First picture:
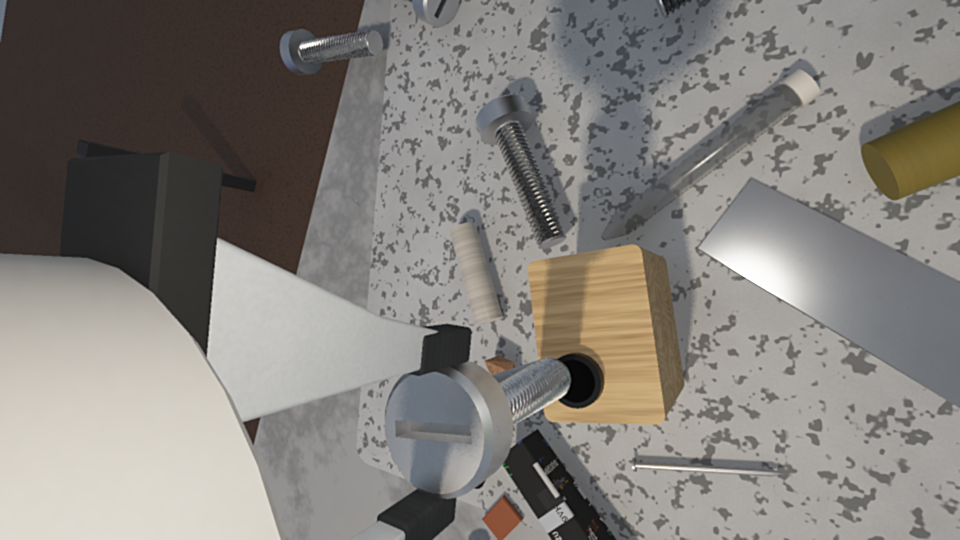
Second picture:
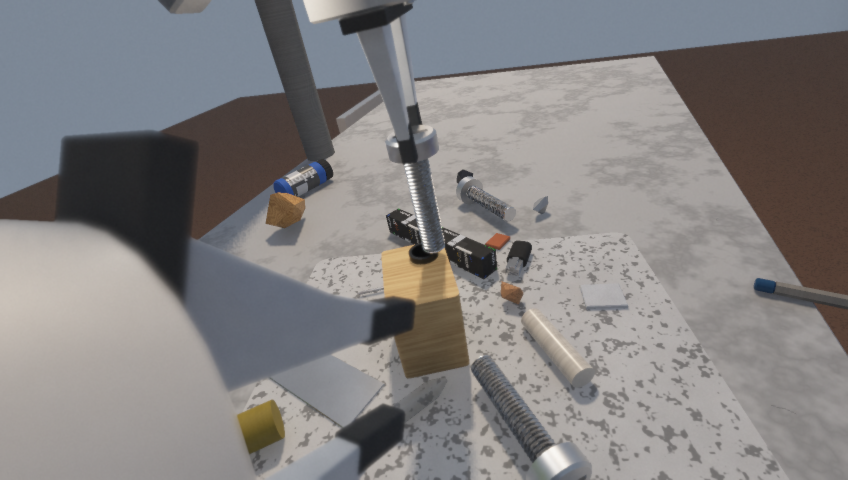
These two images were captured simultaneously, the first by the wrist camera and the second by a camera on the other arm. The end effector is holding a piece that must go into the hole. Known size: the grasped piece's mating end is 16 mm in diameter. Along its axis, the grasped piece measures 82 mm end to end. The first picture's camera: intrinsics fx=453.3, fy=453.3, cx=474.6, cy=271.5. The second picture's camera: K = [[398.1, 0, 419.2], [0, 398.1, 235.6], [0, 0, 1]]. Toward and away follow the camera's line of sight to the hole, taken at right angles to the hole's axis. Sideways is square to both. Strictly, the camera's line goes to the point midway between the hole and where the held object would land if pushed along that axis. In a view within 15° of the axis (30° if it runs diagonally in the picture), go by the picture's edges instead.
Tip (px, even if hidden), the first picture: x=551, y=377
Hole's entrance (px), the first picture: x=573, y=381
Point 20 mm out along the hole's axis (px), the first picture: x=555, y=391
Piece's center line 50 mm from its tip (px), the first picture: x=493, y=403
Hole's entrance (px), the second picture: x=422, y=250
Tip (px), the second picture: x=434, y=247
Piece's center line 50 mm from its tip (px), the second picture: x=420, y=182
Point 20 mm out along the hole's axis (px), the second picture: x=418, y=226
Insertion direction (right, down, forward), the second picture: [0.17, 0.83, 0.53]
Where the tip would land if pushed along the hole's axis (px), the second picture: x=434, y=249
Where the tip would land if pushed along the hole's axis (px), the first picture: x=553, y=377
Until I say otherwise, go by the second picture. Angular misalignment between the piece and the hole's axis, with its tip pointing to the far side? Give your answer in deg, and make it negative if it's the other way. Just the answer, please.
+1
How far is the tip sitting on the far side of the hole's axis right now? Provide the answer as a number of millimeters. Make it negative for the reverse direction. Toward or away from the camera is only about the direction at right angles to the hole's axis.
-1
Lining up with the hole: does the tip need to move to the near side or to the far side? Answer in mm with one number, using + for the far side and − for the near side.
+1
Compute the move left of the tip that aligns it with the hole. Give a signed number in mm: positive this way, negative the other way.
+8
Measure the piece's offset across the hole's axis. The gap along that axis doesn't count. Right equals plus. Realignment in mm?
-8 mm
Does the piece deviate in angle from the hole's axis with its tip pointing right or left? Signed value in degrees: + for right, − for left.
+1
